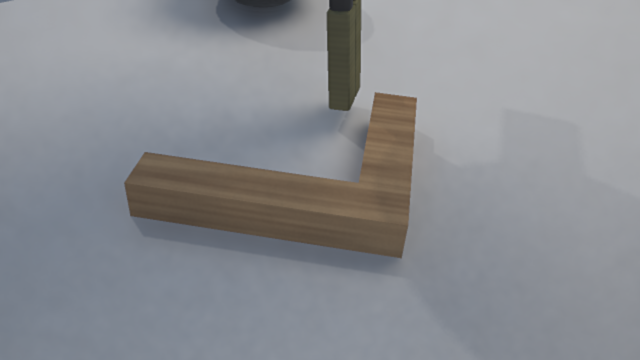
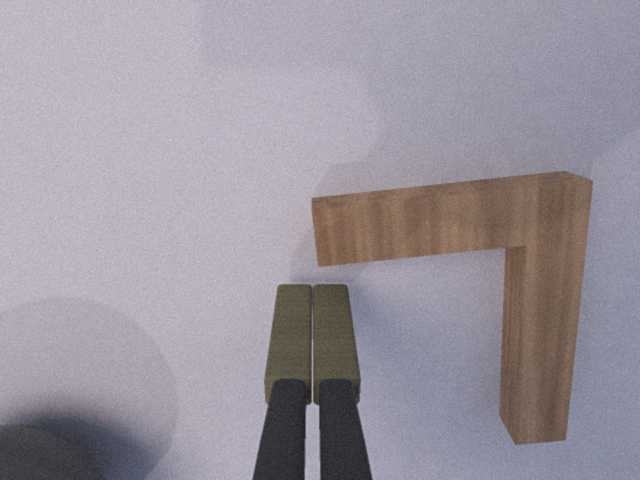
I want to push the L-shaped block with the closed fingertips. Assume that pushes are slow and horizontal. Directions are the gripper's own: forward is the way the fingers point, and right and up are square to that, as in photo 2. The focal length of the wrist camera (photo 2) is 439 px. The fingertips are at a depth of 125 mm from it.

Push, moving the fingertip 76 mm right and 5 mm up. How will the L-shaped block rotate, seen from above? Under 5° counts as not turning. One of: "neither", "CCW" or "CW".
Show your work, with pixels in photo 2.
The push goes from (312, 295) to (578, 278).
In photo 2, it goes mostly right.
The center of mass is at (491, 280).
The push's line passes through the center of mass.
Pushing right, through the center of mass, slides it with almost no turn.
Answer: neither

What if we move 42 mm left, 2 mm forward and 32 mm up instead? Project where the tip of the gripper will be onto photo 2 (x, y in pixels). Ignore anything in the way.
(150, 185)

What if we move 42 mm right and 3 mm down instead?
(457, 303)

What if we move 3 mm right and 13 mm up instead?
(325, 254)

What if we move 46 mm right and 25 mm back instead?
(508, 351)
